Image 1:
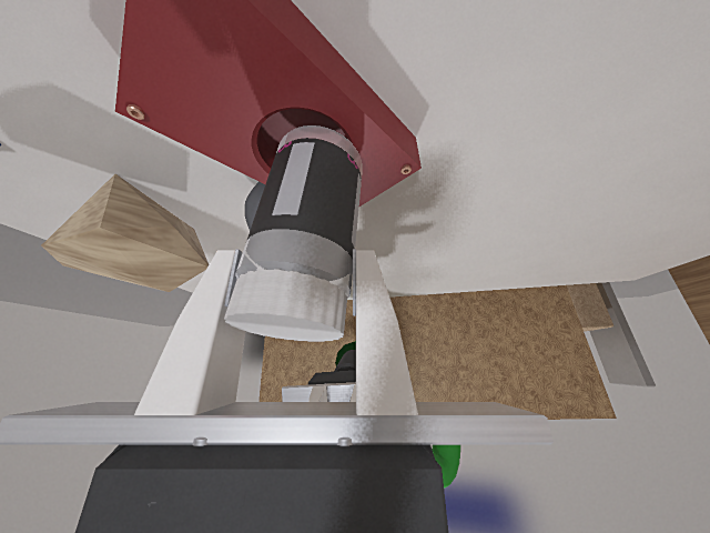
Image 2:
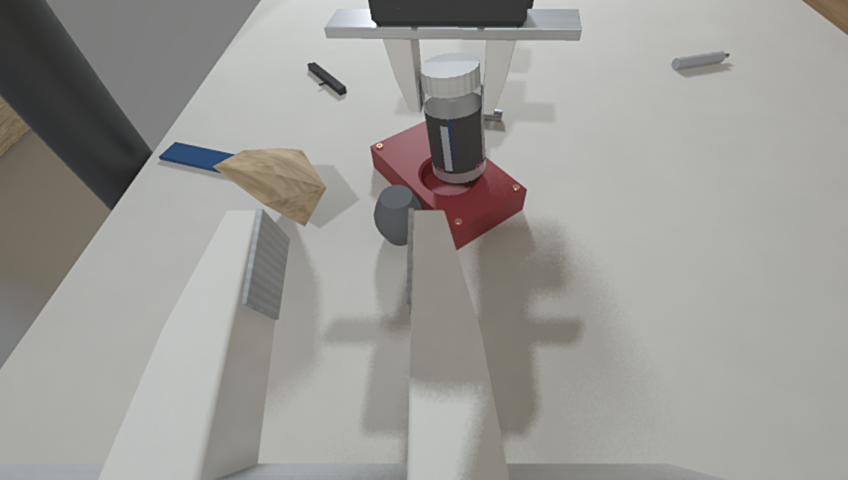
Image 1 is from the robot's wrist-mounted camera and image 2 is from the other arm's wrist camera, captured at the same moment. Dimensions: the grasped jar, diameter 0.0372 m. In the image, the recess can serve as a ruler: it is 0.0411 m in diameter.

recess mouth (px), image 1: (305, 155)
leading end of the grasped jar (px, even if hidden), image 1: (321, 163)
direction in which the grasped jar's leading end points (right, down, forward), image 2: [0.12, 0.70, 0.70]
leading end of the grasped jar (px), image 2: (459, 168)
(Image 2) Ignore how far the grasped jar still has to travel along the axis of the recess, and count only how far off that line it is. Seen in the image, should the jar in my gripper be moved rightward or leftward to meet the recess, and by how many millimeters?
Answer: Leftward, 7.3 mm
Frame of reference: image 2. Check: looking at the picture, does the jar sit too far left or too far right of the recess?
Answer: Too far right
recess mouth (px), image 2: (449, 172)
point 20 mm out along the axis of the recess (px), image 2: (449, 150)
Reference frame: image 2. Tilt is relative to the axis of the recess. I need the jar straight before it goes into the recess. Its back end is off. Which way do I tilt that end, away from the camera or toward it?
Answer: Toward the camera.
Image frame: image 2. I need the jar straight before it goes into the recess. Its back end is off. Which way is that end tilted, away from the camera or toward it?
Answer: Away from the camera.
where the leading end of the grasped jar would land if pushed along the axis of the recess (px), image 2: (459, 173)
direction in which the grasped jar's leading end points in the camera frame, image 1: [0.08, -0.89, 0.46]
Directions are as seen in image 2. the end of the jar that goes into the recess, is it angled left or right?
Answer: right
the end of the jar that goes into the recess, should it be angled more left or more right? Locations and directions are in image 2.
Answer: left
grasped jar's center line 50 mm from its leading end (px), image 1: (300, 261)
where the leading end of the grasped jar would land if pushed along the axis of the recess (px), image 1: (321, 155)
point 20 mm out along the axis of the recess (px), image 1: (303, 191)
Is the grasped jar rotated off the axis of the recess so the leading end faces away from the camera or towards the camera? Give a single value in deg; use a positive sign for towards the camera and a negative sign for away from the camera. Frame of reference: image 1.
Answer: -4.0
